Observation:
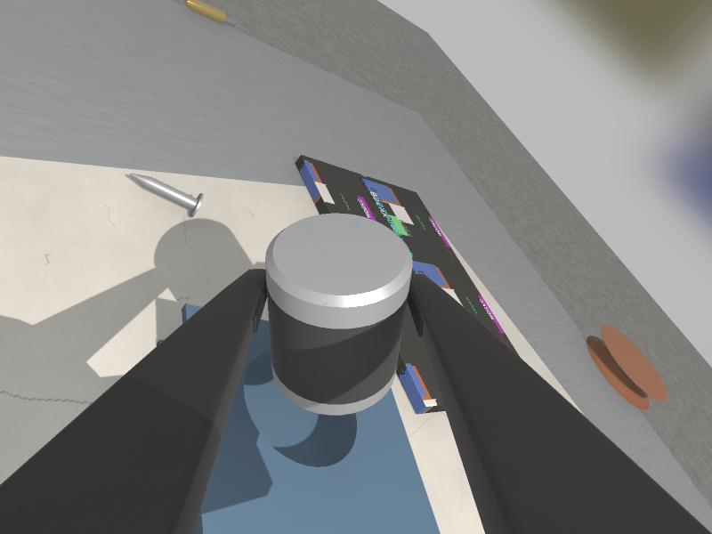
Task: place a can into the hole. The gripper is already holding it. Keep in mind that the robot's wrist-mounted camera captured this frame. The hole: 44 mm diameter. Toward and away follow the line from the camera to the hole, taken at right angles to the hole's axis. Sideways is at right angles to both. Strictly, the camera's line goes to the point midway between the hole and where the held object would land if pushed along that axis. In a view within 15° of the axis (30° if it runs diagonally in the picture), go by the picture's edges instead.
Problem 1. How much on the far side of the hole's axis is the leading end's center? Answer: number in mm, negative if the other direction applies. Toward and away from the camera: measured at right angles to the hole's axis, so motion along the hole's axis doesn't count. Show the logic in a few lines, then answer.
Leading end at (334, 367), hole at (303, 402)
Gap along the axis ≈ 18.6 mm
Pushed straight in, it lands at (302, 397)
Its miss has a component of 3.0 px farther from the camera
Scale that way ≈ 2.14 px/mm
Offset = 3.0 / 2.14 = 1.4 mm
Final answer: +1.4
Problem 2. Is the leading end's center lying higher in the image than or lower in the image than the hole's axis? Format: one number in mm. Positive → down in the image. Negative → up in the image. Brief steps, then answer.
Leading end at (334, 367), hole at (303, 402)
Gap along the axis ≈ 18.6 mm
Pushed straight in, it lands at (302, 397)
Its miss has a component of 4.8 px up in the image
Scale that way ≈ 3.03 px/mm
Offset = 4.8 / 3.03 = 1.6 mm
Final answer: -1.6
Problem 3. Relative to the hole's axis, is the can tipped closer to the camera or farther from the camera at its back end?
closer
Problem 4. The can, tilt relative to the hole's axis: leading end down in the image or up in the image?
down
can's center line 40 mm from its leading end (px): (338, 270)
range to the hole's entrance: 18.7 cm
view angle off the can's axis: 40 degrees
